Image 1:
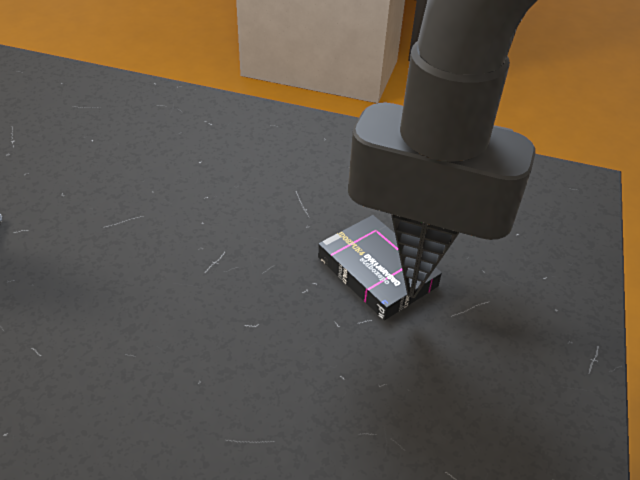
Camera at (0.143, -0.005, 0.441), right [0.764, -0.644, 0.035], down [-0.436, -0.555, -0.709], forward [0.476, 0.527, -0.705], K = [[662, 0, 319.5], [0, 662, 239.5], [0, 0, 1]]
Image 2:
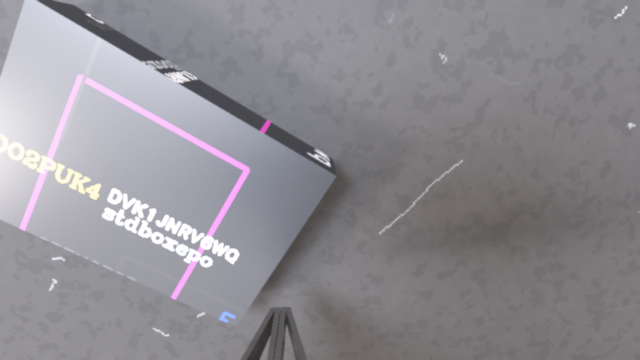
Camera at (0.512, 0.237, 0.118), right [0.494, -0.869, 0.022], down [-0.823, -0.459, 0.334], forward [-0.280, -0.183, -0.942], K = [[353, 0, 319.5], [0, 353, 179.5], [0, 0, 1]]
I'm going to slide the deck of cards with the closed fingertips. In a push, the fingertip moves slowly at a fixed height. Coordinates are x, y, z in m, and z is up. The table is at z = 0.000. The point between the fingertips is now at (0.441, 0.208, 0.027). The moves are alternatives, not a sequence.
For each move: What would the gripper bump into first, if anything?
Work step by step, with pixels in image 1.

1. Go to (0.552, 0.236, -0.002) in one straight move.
Path of the gripper's tip: (411, 294) to (467, 242)
Height above the table: 0.027 m to -0.002 m
After 0.037 m, a finger hits the deck of cards at (431, 274).
Answer: The deck of cards

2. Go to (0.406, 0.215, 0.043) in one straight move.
Path of the gripper's tip: (411, 294) to (378, 298)
Height above the table: 0.027 m to 0.043 m
Nothing is in the way.
Answer: Nothing

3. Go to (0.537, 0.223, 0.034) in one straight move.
Path of the gripper's tip: (411, 294) to (475, 228)
Height above the table: 0.027 m to 0.034 m
Nothing is in the way.
Answer: Nothing

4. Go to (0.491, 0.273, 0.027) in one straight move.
Path of the gripper's tip: (411, 294) to (399, 226)
Height above the table: 0.027 m to 0.027 m
Nothing is in the way.
Answer: Nothing
